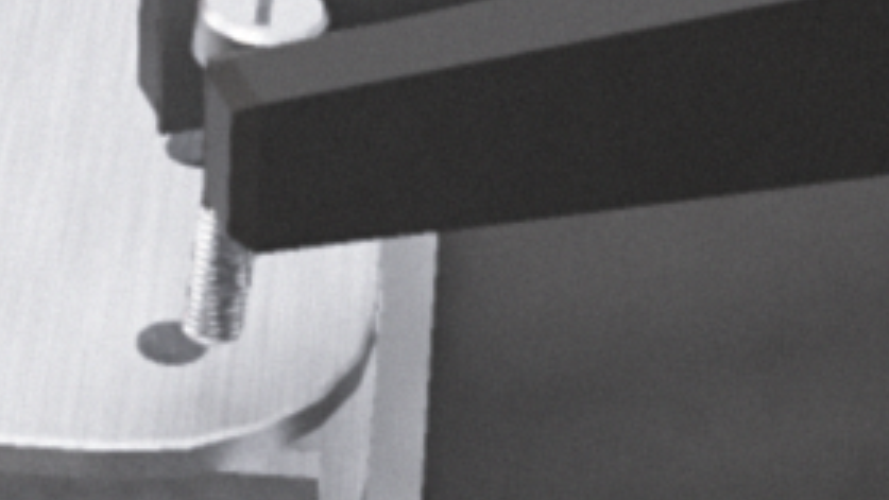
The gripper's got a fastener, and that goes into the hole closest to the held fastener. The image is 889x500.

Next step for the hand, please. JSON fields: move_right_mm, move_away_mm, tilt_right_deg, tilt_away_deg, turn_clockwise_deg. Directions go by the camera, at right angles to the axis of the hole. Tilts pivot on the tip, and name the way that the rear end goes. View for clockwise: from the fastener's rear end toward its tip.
{"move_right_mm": -3.0, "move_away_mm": 2.4, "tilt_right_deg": -6, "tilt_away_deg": -2, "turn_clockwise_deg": 0}
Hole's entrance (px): (172, 342)
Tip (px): (211, 328)
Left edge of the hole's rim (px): (134, 341)
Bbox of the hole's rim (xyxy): [134, 319, 210, 366]
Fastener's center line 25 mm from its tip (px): (256, 55)
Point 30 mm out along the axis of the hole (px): (180, 25)
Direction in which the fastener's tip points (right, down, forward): [-0.05, 0.80, 0.60]
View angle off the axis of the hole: 52°
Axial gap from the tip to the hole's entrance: 3 mm
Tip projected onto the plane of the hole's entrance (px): (210, 362)
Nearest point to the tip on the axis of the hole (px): (173, 308)
